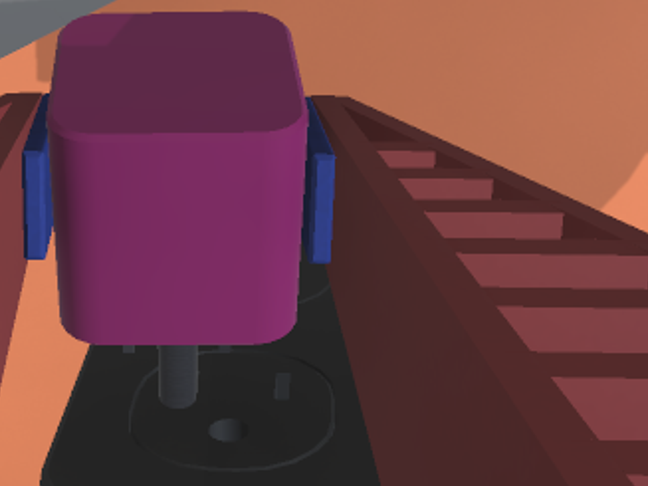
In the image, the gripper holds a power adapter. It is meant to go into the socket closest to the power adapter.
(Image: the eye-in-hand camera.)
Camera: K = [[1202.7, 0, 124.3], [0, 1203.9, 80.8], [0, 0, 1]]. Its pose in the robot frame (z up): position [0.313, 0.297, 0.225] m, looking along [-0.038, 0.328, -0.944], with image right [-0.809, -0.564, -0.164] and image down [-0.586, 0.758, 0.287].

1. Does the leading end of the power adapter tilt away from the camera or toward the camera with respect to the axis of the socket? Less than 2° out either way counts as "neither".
away
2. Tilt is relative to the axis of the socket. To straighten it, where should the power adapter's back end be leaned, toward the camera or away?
It should be leaned away from the camera.
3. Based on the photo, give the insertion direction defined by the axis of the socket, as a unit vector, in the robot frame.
[-0.63, 0.78, 0.00]
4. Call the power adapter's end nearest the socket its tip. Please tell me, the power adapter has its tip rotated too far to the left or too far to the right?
Too far to the left.
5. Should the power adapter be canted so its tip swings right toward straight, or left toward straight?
Right
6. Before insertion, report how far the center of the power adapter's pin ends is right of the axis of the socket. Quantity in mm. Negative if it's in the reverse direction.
-7.0
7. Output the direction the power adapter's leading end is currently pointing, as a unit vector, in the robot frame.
[-0.55, 0.81, -0.22]
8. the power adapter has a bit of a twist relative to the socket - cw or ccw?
ccw
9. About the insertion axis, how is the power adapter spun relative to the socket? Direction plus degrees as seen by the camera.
CCW 8°
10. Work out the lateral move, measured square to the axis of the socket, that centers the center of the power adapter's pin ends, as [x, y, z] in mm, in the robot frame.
[-5.4, -4.3, -1.5]
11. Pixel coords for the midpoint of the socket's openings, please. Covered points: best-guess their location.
[232, 405]
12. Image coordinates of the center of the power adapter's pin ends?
[176, 365]
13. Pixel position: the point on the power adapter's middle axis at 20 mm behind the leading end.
[176, 243]
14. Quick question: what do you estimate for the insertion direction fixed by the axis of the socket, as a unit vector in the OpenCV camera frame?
[0.07, 0.96, 0.28]
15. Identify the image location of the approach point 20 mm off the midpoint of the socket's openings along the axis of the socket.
[225, 267]
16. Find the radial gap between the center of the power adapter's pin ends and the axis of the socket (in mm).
7.1 mm
